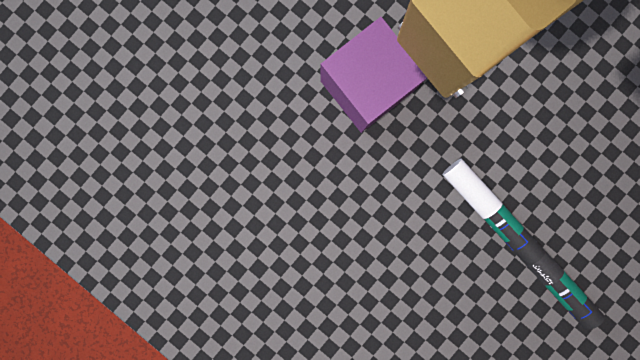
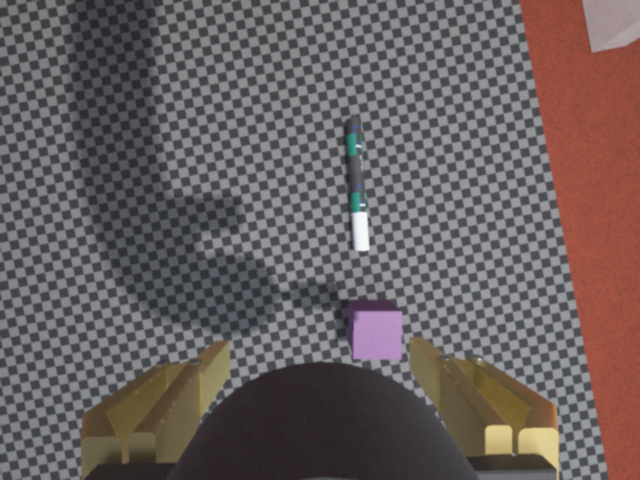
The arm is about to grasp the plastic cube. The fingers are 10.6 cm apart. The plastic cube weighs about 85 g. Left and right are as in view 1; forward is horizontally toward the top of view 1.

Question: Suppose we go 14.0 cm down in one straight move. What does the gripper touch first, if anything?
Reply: The plastic cube
